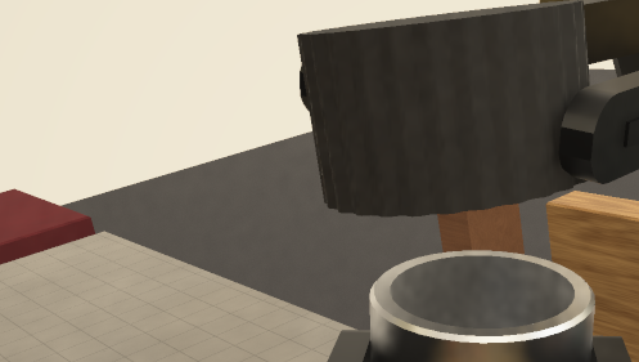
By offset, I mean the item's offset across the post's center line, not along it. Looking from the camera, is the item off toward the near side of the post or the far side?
Far side

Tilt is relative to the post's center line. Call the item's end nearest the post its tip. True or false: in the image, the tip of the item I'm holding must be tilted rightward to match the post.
False

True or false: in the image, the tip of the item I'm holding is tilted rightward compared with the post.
True

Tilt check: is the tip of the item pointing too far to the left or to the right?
right

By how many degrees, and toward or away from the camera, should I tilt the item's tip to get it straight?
5 degrees, away from the camera.

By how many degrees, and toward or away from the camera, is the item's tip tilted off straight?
5 degrees, toward the camera.

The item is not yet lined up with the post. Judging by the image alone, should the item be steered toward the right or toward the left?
Toward the right

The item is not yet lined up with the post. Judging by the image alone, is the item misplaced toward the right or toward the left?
Toward the left
